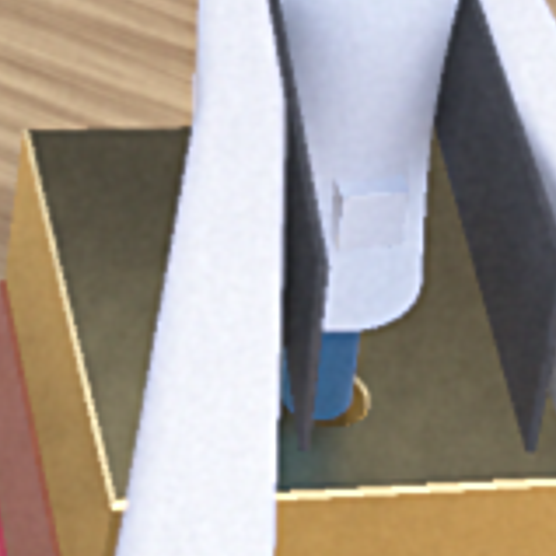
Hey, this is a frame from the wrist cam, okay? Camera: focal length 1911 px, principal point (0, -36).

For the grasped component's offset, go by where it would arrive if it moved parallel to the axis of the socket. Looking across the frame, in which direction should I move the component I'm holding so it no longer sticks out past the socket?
To the right.
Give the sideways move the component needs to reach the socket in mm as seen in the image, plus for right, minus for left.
+0.9 mm
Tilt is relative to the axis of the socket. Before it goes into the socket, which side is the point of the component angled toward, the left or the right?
It's angled toward the right.
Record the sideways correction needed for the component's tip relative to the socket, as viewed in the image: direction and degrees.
Left, 6°
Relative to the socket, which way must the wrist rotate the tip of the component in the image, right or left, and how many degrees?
Left, 6 degrees
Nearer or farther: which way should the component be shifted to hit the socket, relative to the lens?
Farther
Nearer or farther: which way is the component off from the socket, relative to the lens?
Nearer
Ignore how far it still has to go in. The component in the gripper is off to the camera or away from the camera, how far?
To the camera, 1.9 mm.
